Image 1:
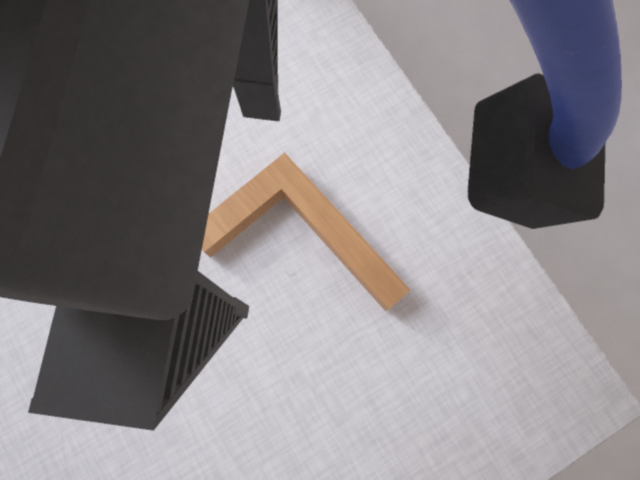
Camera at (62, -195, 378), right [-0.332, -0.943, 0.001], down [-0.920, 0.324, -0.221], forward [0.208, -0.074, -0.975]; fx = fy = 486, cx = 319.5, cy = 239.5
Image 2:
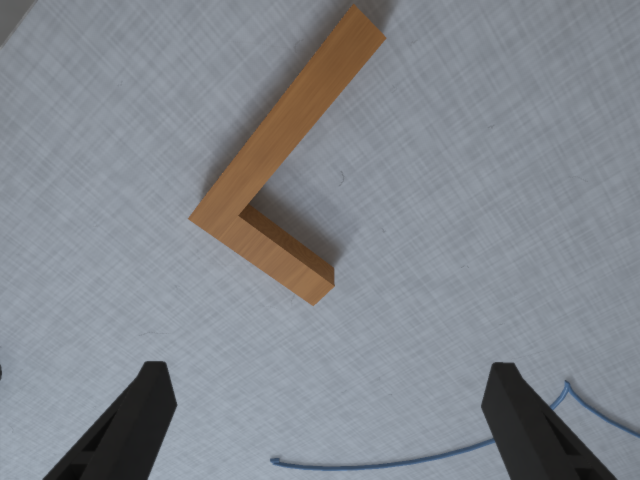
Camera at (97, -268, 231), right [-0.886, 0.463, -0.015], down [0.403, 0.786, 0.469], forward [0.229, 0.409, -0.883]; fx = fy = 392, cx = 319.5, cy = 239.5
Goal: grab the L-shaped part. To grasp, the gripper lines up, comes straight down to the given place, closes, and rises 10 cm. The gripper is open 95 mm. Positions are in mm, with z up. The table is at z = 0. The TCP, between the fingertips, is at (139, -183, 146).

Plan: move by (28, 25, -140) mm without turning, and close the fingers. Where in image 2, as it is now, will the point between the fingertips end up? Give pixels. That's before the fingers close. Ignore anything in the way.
(307, 254)

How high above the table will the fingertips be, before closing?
6 mm

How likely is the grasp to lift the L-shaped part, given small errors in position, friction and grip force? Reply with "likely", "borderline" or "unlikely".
likely
